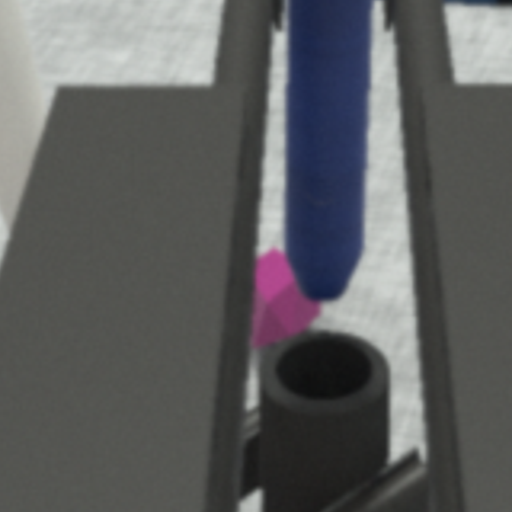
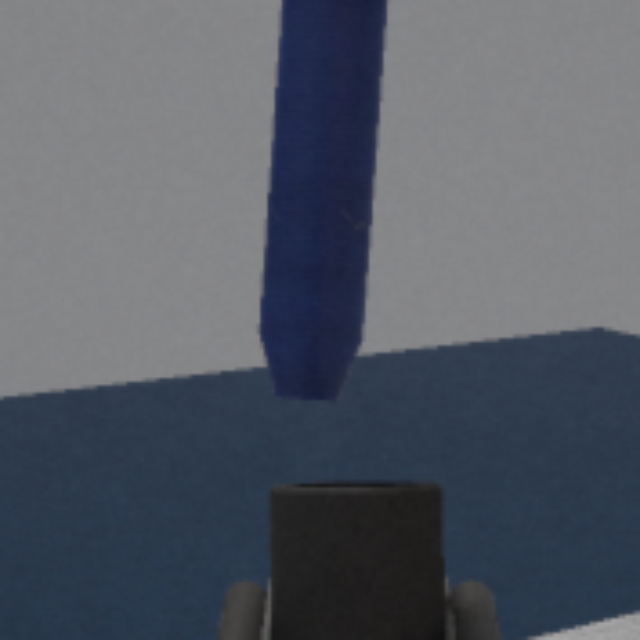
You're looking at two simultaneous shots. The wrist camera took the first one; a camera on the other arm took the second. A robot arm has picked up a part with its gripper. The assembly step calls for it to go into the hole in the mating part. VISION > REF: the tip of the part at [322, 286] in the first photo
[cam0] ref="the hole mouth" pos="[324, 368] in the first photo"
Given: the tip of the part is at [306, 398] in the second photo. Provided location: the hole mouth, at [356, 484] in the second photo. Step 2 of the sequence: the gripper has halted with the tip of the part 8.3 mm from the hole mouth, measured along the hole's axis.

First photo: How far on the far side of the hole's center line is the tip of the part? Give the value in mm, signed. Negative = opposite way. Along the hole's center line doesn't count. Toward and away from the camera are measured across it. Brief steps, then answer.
The first photo: tip at [322, 286], hole at [324, 368]
The second photo: tip at [306, 398], hole at [356, 484]
Let g be the gap along the axis, d the offset away from the first photo's camera, and s the offset to the right in the first photo
s ≈ -0.2 mm
In the first photo it looks 9.9 mm out along the axis: 0.8 g + 0.6 d = 9.9
In the second photo it looks -4.7 mm across the axis (right is positive): -0.84 d + 0.54 s = -4.7
Solving: g = 8.3 mm, d = 5.5 mm
Final answer: 5.5
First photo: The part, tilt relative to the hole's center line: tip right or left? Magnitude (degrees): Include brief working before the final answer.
Tip at [322, 286]
30 mm back along its center line: [327, 86]
If it were straight, that would be at [321, 74]
The difference has a component of 6.5 px right
At about 8.35 px/mm, that's 6.5 / 8.35 = 0.8 mm
Its back end leans asin(0.8 / 30) = 2° that way, so its tip points left
Final answer: 2° left
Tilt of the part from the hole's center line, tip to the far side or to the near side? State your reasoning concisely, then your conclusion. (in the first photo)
If it were straight, the part would be seen about 55° from end-on
It's seen about 50° from end-on
Its back end leans 55 - 50 = 5° to the near side, so its tip points to the far side
Final answer: Far side
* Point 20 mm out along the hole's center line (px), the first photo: [323, 230]
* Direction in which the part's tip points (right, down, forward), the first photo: [-0.02, 0.91, 0.42]
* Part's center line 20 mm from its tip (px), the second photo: [321, 190]
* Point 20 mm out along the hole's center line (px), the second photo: [352, 273]
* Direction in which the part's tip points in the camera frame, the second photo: [-0.07, 0.99, 0.07]
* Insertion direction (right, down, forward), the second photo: [0.02, 1.00, 0.04]
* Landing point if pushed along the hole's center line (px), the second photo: [308, 484]
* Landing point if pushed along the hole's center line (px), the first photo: [322, 341]
